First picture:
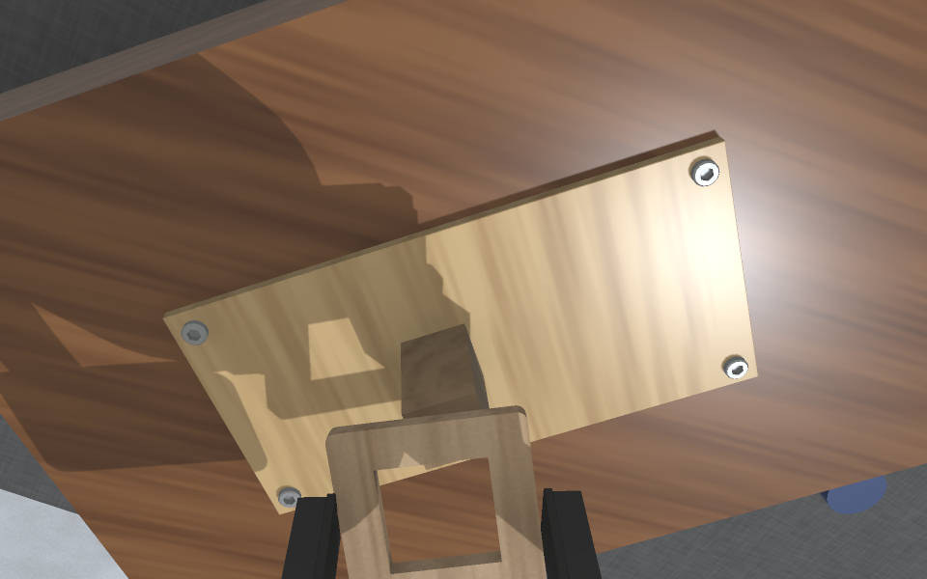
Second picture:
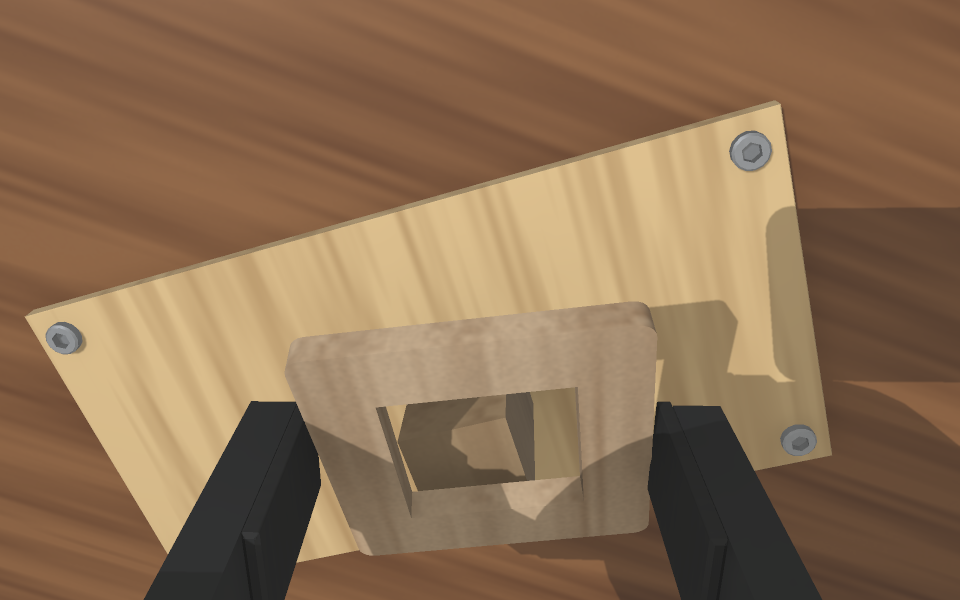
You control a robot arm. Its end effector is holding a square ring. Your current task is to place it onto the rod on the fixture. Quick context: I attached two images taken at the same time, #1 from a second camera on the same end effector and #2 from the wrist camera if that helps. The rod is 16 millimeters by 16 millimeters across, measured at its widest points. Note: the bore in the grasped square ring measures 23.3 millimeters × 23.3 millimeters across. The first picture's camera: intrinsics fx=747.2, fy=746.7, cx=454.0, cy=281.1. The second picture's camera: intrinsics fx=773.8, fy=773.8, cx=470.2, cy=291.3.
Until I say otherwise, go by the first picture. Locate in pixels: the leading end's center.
x=439, y=506
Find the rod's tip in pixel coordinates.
x=450, y=432
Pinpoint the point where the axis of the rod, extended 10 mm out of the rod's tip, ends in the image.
x=453, y=465
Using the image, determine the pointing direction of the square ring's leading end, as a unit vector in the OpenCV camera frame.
[0.01, -0.20, 0.98]
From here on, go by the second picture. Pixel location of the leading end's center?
x=485, y=431
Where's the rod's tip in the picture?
x=467, y=474
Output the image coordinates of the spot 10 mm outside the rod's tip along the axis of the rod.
x=462, y=522
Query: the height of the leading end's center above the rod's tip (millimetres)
8
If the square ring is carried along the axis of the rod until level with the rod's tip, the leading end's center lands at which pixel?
x=488, y=398
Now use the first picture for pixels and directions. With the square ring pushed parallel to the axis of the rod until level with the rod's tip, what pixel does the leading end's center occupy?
x=437, y=480
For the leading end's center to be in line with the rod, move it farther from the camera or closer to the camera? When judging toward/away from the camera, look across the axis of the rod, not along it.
Closer
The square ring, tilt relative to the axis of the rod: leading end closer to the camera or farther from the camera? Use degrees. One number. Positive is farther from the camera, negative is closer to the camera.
+17
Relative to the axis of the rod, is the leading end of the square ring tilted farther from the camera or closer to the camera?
Farther
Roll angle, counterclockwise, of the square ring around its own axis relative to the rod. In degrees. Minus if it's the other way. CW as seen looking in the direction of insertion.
-10
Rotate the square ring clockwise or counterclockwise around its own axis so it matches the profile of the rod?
Counterclockwise
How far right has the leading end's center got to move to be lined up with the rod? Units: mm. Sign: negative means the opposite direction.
+4
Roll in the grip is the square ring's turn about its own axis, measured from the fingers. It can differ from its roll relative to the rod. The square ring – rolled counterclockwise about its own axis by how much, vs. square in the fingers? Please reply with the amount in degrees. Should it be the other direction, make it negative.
+7
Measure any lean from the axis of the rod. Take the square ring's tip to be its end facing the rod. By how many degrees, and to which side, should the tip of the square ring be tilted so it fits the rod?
4° to the left
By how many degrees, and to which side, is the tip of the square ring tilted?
4° to the right
